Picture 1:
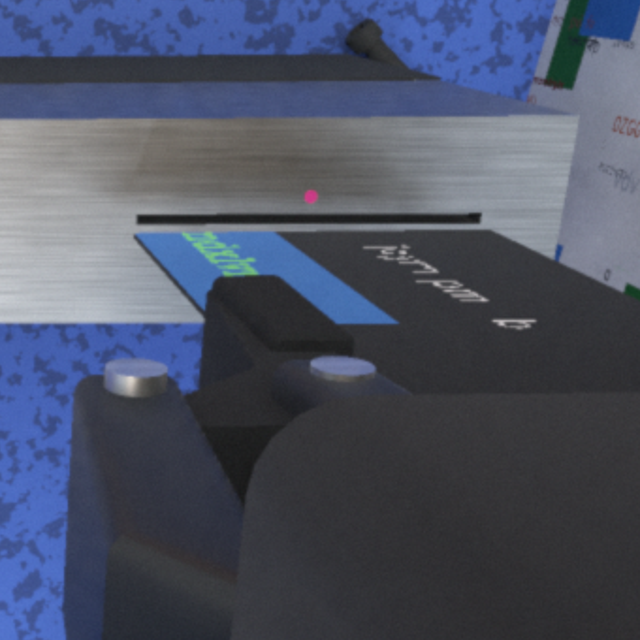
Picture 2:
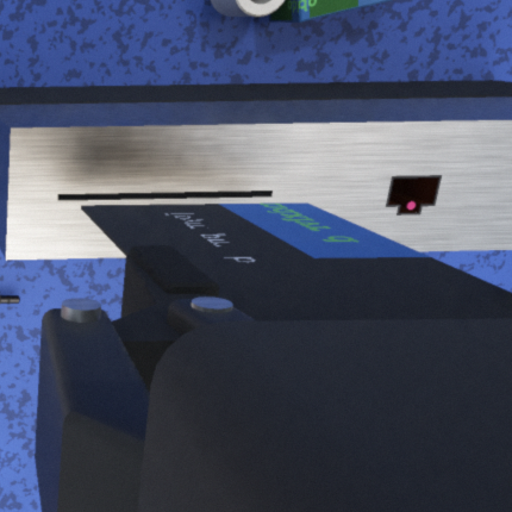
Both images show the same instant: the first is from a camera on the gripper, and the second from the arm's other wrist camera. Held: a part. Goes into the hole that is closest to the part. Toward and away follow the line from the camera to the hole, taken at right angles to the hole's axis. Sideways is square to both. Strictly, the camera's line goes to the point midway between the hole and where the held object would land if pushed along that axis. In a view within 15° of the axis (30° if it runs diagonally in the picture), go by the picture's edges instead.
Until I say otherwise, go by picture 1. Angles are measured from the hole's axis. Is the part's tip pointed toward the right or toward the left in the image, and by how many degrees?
Toward the left, 2.1°
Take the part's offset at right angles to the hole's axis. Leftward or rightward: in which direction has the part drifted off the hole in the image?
Leftward
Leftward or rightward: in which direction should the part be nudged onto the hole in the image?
Rightward
